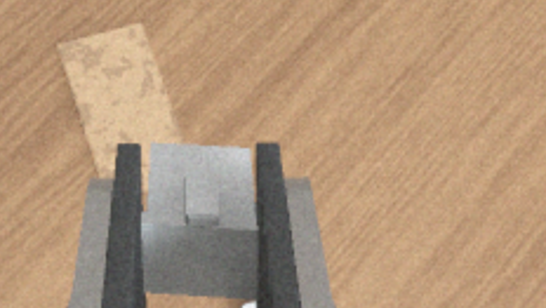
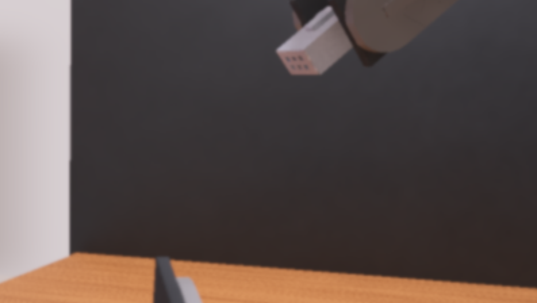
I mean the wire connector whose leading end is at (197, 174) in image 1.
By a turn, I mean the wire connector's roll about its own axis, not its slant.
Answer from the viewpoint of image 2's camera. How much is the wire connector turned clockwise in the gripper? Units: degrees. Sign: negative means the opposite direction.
-4
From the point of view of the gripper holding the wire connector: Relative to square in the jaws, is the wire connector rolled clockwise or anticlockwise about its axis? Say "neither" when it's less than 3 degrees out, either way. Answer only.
clockwise
